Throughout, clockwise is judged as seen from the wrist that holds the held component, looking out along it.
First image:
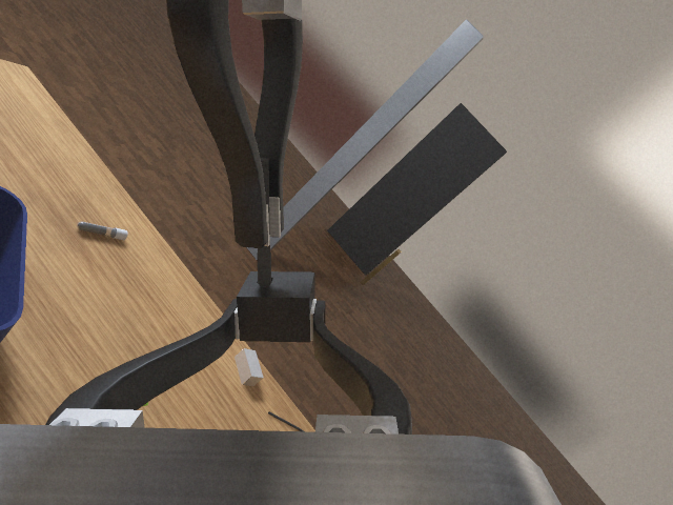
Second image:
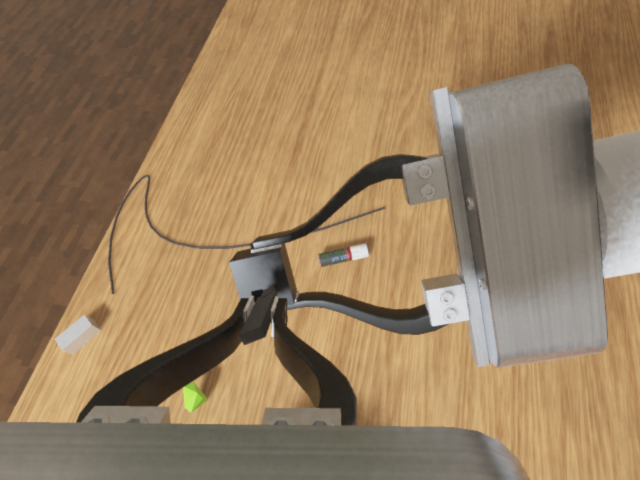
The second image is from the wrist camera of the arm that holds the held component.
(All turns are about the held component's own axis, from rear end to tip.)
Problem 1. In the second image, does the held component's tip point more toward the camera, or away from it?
away
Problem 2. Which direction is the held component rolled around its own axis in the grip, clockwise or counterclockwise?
counterclockwise
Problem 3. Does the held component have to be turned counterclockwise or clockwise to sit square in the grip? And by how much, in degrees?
clockwise, 23 degrees
